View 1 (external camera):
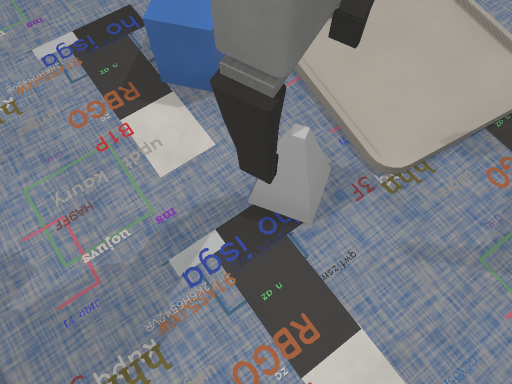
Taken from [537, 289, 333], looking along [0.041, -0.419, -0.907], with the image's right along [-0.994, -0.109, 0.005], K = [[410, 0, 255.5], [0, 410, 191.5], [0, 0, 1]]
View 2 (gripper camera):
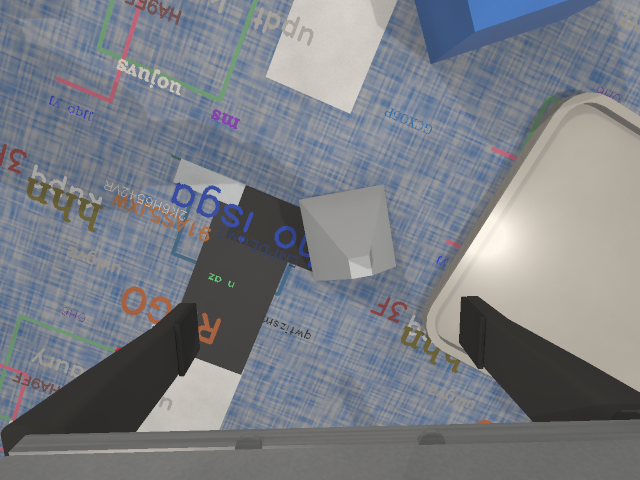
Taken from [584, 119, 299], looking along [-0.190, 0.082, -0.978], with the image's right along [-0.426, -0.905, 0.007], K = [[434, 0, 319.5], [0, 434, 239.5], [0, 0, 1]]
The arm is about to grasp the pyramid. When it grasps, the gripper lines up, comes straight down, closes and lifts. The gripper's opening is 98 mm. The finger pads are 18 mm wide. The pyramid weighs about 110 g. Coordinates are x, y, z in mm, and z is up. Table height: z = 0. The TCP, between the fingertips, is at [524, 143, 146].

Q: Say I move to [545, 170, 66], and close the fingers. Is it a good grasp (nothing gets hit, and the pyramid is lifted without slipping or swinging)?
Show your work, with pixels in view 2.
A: Open fingertips: [174, 256] and [352, 252]
Their height above the table: 66 mm
Way in: a finger hits the pyramid at [356, 257].
Answer: No
